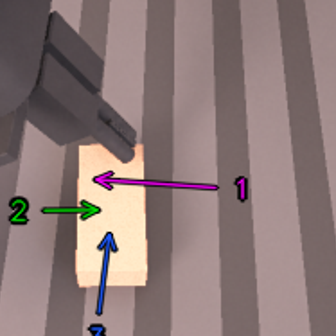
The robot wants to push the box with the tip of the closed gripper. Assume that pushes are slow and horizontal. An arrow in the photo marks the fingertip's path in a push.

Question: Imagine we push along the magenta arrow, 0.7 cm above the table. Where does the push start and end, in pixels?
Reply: From (216, 187) to (96, 179)

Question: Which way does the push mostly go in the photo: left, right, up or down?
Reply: left

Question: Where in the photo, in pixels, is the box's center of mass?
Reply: (111, 213)

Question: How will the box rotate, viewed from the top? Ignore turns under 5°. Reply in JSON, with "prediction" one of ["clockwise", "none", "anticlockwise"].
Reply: {"prediction": "anticlockwise"}
